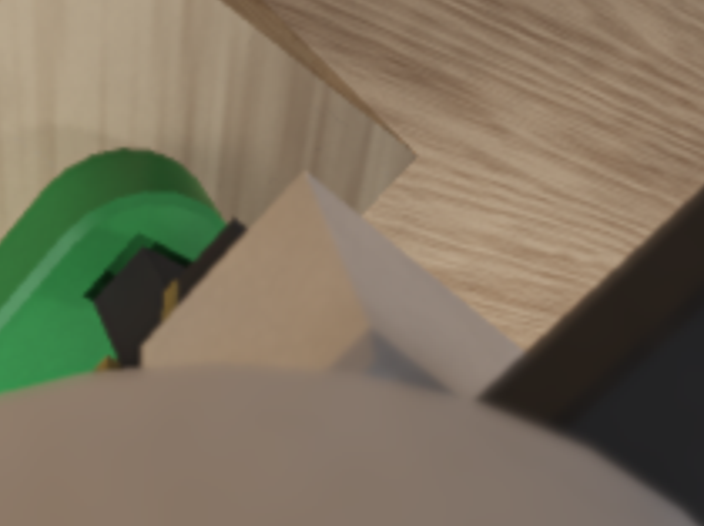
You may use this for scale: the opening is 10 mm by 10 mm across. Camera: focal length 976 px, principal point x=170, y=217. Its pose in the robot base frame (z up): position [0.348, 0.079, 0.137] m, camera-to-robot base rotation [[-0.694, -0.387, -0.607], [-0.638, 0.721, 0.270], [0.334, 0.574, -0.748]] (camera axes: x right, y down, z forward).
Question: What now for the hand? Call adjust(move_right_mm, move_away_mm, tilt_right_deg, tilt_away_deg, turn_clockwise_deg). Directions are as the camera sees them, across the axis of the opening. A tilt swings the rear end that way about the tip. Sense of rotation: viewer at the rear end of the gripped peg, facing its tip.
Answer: adjust(0.0, 0.1, 0, 0, 0)

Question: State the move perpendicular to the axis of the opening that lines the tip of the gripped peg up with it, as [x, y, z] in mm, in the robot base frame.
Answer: [-0.1, 0.0, 0.0]

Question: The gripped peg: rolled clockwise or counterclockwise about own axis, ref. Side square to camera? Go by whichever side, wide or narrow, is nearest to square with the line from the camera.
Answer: counterclockwise

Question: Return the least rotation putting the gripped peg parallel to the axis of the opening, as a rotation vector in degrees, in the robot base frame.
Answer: [0, 0, 0]

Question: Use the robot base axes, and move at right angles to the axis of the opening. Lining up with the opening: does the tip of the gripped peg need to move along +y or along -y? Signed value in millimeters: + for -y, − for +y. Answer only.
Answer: 0.0

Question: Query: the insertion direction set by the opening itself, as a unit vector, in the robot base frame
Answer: [0.00, 0.00, -1.00]

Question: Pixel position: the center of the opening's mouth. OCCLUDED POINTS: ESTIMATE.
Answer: x=142, y=280

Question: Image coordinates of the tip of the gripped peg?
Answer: x=144, y=286

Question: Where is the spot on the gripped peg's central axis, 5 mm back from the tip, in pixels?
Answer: x=159, y=315

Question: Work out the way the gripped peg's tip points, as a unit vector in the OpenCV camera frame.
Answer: [-0.33, -0.57, 0.75]

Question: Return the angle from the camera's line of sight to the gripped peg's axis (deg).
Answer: 44°

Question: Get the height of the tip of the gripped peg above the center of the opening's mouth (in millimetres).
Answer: 1.0 mm

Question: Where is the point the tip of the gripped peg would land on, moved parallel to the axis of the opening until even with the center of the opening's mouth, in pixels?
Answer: x=142, y=280

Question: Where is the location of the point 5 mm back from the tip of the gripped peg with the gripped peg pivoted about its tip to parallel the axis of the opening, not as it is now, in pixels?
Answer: x=159, y=315

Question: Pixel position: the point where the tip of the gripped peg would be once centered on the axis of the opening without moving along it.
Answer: x=145, y=286
